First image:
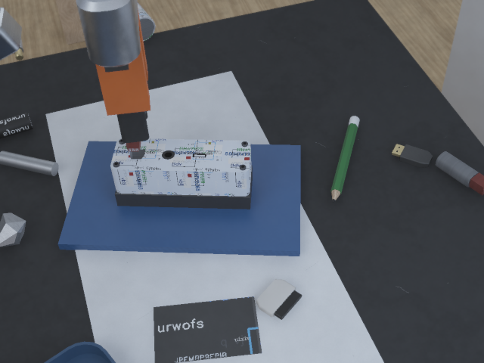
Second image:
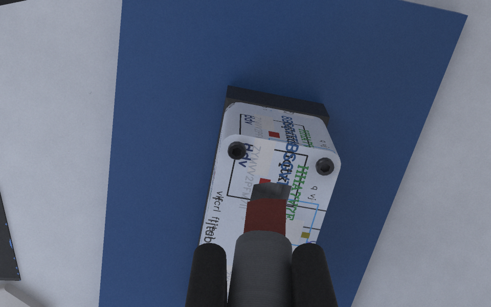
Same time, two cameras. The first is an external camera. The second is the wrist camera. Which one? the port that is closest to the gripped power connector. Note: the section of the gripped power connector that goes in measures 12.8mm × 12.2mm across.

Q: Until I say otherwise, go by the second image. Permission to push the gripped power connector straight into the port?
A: No. Swing the gripped power connector's rear end 6° to the right and 10° toward the viewer, pivoting on its leading end. Turn it 11° clockwise, as seen from its rear end. Shift the gripped power connector 1 mm to the right and 2 mm away from the viewer. Then push it straight in.
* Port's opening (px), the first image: [137, 154]
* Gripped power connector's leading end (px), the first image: [133, 146]
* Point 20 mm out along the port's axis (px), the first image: [134, 138]
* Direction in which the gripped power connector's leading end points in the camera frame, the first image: [-0.16, 0.62, 0.77]
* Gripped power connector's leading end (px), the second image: [266, 212]
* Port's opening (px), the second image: [269, 199]
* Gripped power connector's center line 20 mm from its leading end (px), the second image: [262, 261]
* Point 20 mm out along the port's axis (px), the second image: [272, 233]
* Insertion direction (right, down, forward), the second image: [0.00, -0.43, 0.90]
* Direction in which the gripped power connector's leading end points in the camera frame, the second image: [0.09, -0.59, 0.81]
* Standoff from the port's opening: 11 mm
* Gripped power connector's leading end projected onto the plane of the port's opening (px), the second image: [265, 194]
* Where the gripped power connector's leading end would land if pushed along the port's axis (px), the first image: [135, 155]

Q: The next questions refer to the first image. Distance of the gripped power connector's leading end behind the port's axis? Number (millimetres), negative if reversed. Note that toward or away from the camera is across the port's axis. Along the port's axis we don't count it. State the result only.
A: -1

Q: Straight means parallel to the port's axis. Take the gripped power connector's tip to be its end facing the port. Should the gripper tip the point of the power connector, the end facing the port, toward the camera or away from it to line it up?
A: Toward the camera

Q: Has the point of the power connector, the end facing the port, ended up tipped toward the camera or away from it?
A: Away from it
